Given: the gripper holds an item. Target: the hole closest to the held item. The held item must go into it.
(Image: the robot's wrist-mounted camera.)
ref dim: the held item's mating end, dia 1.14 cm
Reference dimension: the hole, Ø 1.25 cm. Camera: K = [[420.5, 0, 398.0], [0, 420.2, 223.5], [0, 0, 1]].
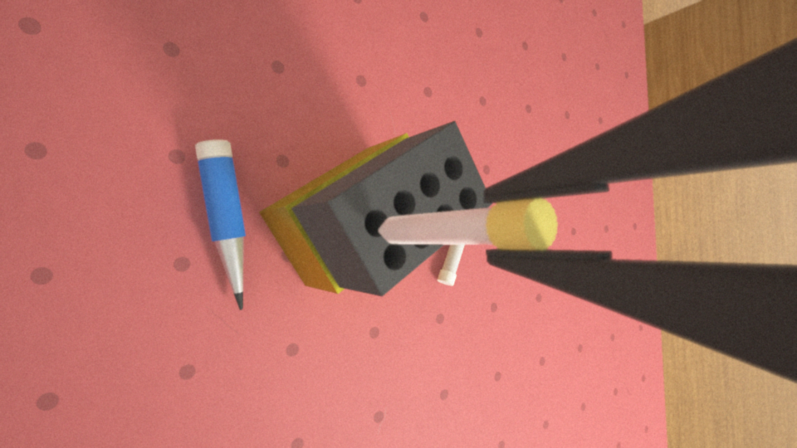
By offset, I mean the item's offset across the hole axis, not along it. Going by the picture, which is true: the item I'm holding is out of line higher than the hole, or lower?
lower
